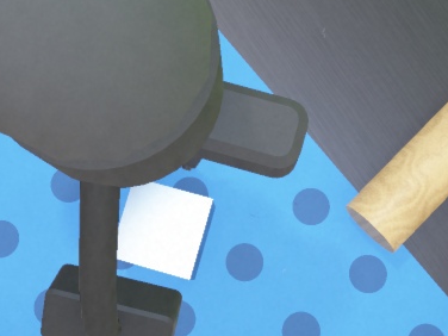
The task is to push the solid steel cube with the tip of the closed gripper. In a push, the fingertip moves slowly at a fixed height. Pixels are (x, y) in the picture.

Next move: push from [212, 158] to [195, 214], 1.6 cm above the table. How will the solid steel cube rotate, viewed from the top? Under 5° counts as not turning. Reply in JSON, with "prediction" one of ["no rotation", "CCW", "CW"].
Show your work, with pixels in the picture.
In the picture, it goes mostly down.
The center of mass is at [165, 230].
The push's line passes right of the center of mass.
Pushing down, right of the center of mass, turns it clockwise.
Answer: {"prediction": "CW"}
